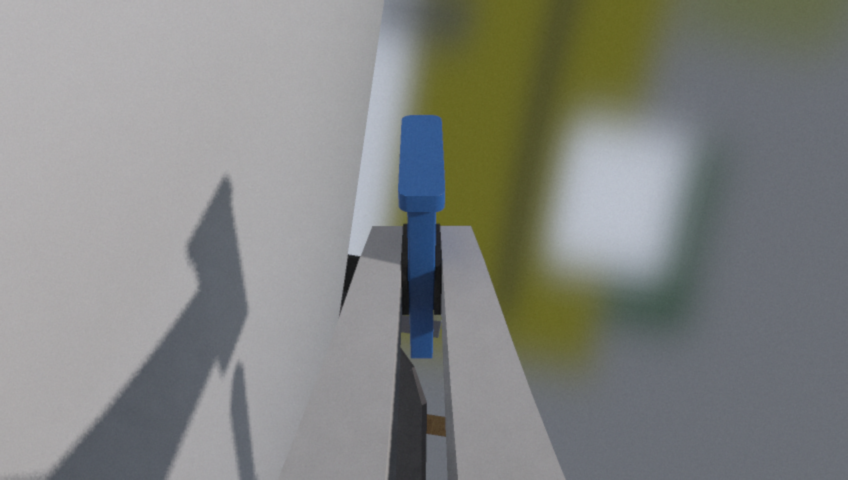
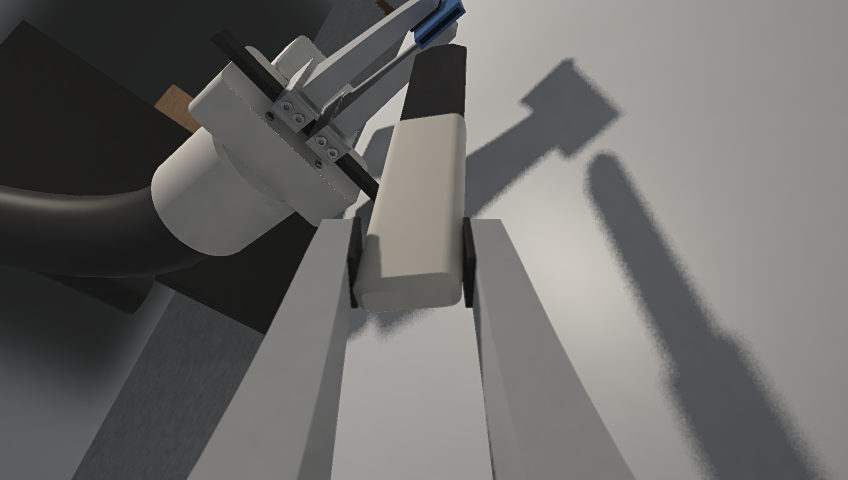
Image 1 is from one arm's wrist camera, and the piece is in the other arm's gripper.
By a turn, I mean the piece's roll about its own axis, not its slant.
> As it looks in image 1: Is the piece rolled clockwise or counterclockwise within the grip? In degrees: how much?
11 degrees clockwise

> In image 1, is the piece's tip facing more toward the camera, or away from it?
toward
